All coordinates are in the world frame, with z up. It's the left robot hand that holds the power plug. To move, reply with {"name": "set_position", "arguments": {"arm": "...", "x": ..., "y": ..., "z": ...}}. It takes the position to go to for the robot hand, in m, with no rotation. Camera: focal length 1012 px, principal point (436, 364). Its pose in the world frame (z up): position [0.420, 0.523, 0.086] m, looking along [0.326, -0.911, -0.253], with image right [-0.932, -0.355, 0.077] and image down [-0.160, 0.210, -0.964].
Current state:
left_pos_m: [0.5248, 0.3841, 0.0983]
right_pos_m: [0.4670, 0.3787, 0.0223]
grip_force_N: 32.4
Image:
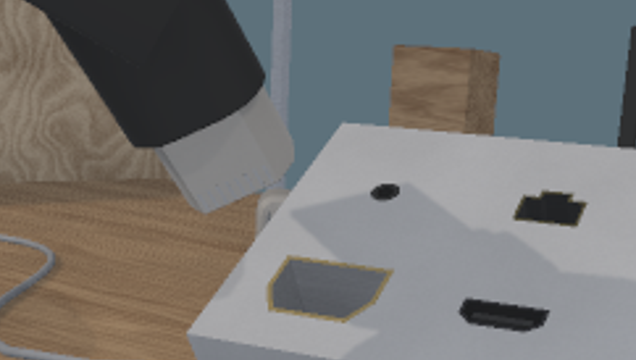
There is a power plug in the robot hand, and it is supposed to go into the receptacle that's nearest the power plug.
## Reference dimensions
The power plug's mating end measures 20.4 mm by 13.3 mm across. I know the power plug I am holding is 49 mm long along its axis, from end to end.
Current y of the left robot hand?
0.3841
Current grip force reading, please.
32.4 N
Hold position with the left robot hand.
{"name": "set_position", "arguments": {"arm": "left", "x": 0.5248, "y": 0.3841, "z": 0.0983}}
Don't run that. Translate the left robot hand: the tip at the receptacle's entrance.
{"name": "set_position", "arguments": {"arm": "left", "x": 0.5142, "y": 0.3716, "z": 0.0785}}
